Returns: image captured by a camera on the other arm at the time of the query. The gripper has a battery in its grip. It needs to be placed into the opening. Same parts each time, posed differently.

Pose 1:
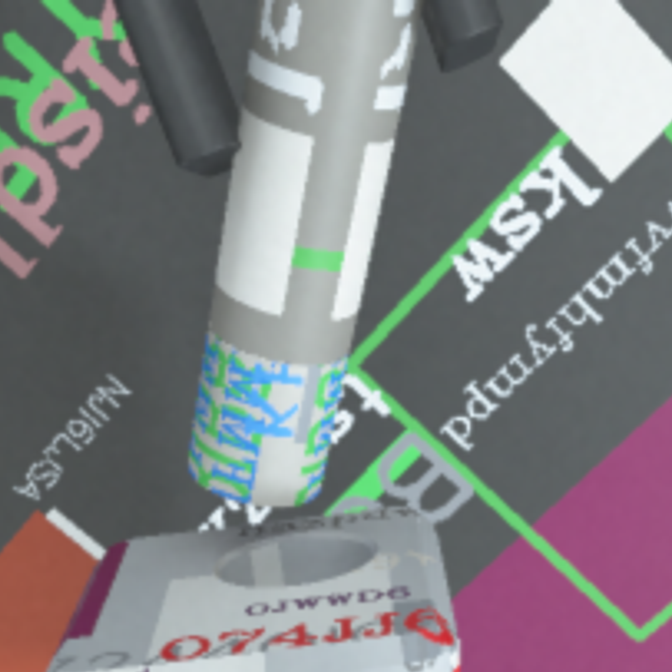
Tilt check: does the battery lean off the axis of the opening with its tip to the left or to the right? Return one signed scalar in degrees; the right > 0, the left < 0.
-18

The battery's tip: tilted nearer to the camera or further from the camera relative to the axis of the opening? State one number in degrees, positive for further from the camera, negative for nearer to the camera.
12
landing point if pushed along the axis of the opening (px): (265, 551)

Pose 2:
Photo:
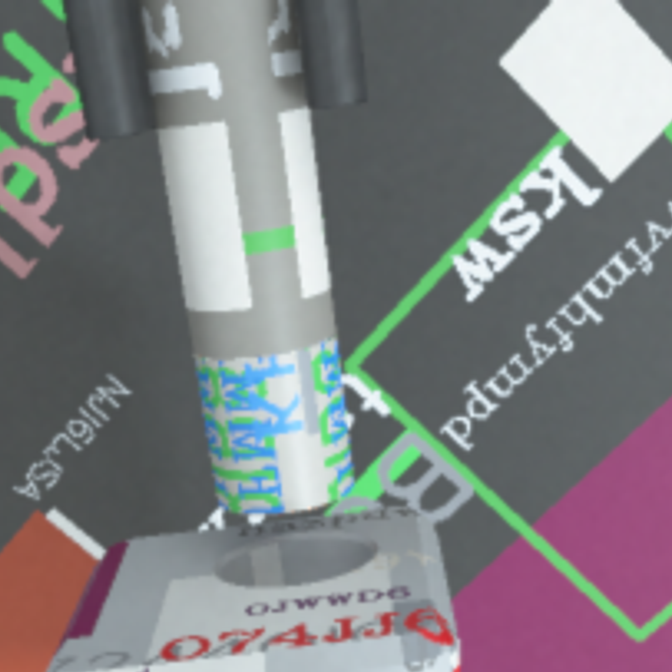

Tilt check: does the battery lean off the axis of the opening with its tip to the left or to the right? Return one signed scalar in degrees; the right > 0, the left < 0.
0

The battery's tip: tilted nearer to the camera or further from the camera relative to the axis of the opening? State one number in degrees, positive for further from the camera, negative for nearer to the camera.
0
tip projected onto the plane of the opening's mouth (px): (295, 558)

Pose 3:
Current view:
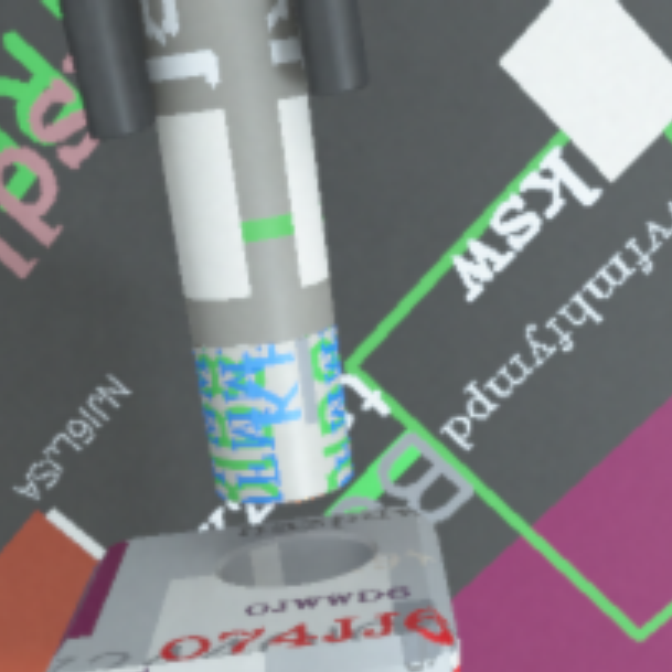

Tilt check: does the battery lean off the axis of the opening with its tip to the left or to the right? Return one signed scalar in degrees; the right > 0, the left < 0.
0

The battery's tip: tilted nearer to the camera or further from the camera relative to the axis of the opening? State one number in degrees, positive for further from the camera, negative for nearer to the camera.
0
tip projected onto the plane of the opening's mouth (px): (295, 557)

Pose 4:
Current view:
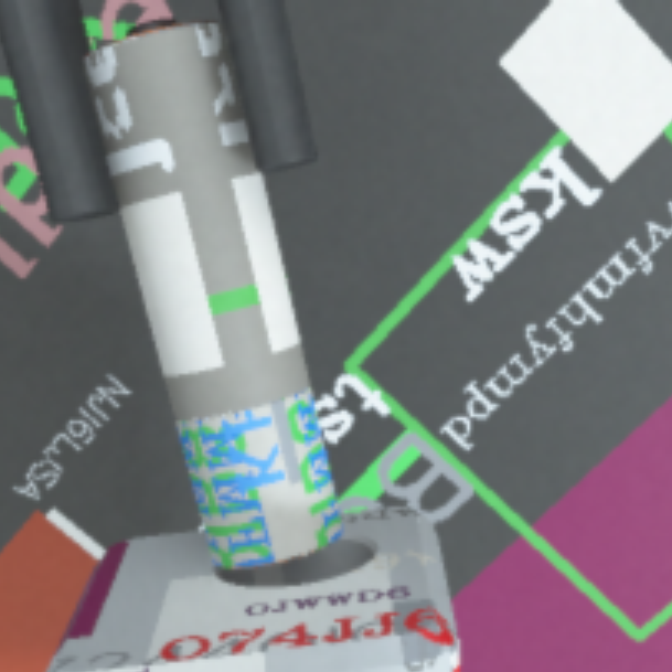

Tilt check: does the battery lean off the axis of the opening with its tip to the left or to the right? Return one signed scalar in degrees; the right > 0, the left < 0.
5

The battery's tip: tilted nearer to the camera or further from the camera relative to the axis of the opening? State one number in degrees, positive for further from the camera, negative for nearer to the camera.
-6
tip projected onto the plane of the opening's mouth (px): (280, 558)

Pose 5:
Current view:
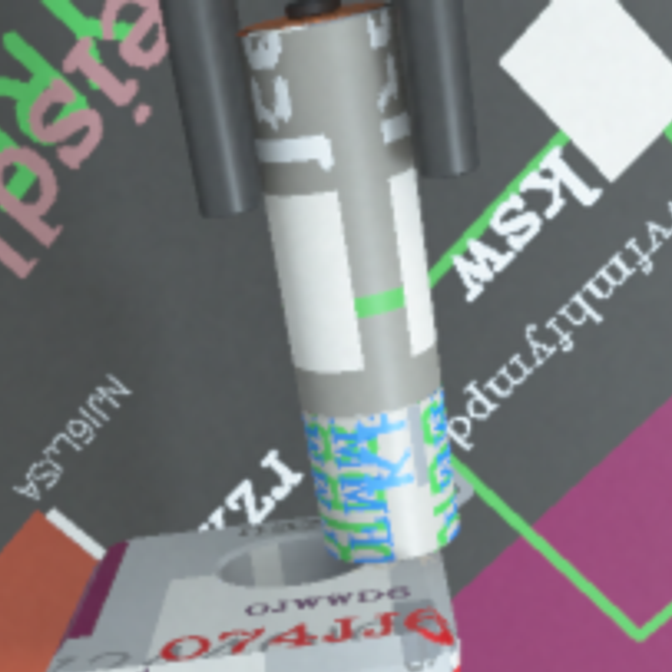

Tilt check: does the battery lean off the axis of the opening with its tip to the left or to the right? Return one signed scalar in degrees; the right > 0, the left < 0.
2

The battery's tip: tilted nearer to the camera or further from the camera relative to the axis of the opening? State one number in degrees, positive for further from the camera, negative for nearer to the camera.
4
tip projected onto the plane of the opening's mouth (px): (393, 544)

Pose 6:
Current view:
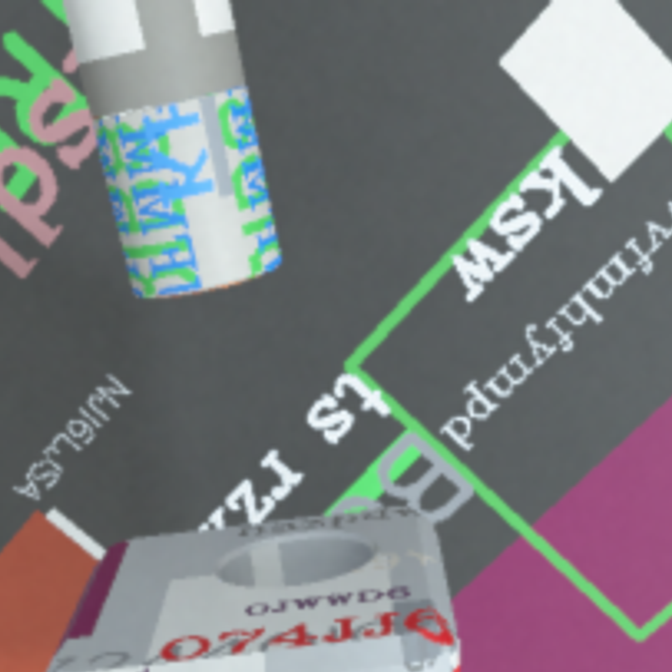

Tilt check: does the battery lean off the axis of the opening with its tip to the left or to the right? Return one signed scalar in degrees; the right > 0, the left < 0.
4
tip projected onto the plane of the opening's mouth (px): (254, 576)

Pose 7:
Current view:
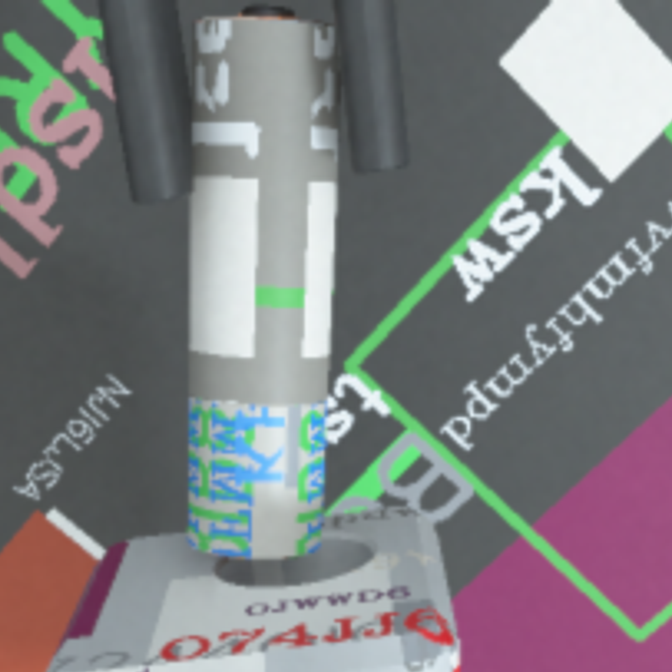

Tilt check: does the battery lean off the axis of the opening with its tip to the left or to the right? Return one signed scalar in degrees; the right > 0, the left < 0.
-10

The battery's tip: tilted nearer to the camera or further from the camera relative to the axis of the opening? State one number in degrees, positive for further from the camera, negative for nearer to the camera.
-4
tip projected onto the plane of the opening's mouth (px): (256, 558)

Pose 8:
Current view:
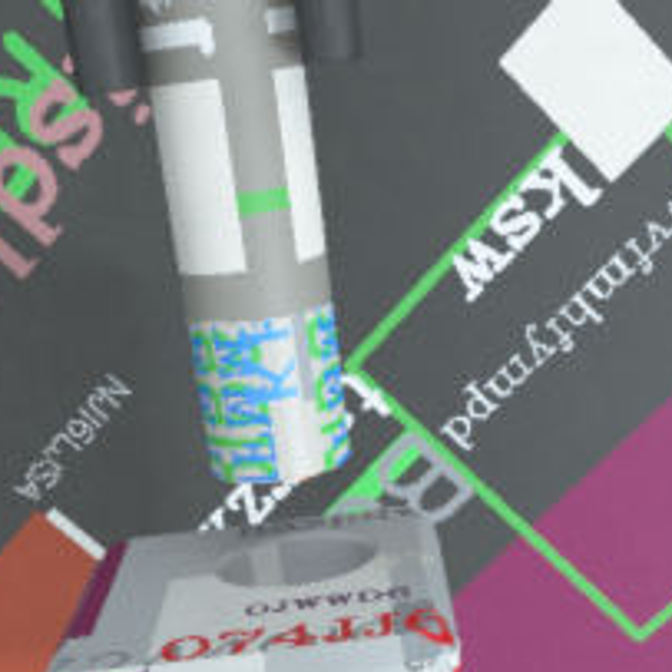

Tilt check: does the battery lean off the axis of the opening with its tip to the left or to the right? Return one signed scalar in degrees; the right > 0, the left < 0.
0

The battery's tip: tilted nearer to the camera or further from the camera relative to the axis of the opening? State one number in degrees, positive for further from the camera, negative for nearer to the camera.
0
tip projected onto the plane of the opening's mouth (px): (295, 560)
